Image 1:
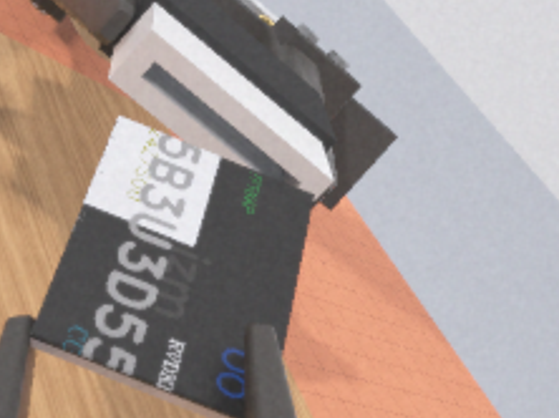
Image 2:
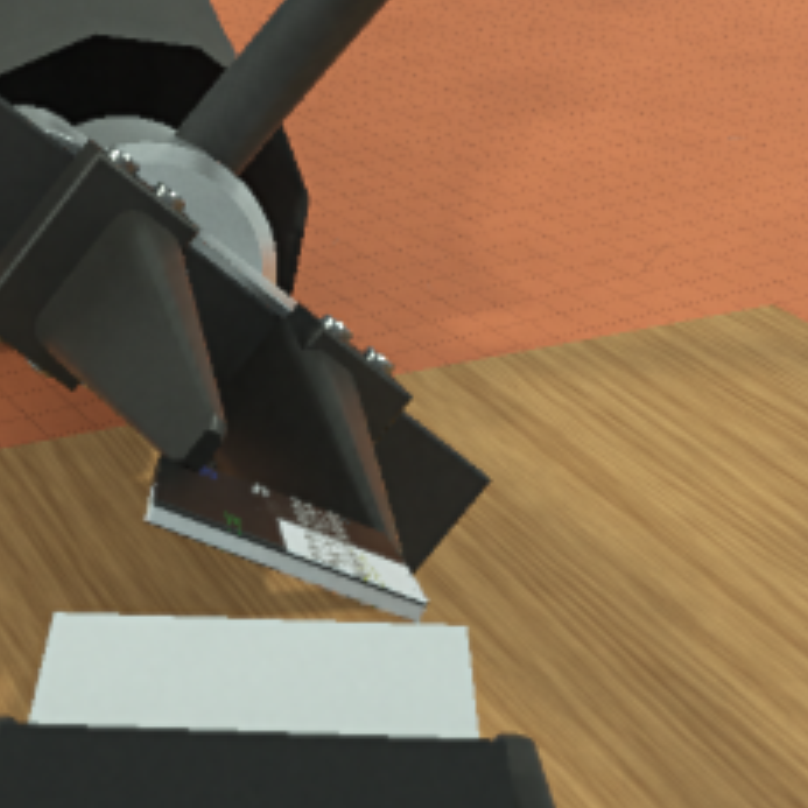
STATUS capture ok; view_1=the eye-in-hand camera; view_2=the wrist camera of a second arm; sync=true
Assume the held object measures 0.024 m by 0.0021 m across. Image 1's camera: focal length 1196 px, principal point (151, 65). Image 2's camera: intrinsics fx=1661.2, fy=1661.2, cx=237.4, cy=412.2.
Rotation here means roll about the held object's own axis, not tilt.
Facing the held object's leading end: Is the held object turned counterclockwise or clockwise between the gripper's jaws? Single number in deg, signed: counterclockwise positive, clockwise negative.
17
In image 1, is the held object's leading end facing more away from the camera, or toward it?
Away
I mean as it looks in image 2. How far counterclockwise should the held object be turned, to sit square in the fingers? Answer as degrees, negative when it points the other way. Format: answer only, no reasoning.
-17
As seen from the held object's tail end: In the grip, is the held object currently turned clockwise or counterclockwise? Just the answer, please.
Clockwise
